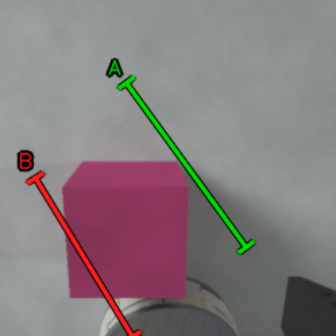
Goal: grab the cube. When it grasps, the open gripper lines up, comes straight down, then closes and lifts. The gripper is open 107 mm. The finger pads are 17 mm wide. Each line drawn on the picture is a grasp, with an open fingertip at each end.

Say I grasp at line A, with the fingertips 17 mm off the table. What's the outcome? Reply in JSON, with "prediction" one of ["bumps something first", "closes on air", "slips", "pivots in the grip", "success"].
{"prediction": "slips"}
